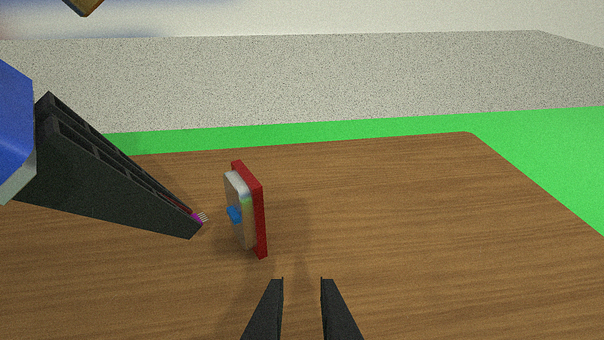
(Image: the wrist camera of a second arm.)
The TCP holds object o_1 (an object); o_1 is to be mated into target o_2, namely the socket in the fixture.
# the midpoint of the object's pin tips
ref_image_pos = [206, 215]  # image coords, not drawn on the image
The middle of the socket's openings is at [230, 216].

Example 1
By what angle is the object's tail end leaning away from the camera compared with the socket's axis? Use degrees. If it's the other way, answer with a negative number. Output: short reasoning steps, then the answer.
If it were straight, the object would be seen about 83° from end-on
It's seen about 78° from end-on
Its tail end leans 83 - 78 = 5° toward the camera, so its tip points away from the camera
Answer: -5

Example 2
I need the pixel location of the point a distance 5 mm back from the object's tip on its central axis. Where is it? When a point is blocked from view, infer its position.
[200, 218]

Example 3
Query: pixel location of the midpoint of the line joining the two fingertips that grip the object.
[190, 223]

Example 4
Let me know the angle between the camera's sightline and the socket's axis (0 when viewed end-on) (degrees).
79

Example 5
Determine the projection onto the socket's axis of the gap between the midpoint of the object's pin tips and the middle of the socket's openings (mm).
16.3

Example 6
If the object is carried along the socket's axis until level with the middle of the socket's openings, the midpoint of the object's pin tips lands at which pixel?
[225, 208]

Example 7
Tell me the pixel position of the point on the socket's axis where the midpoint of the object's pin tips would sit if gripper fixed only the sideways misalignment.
[210, 223]
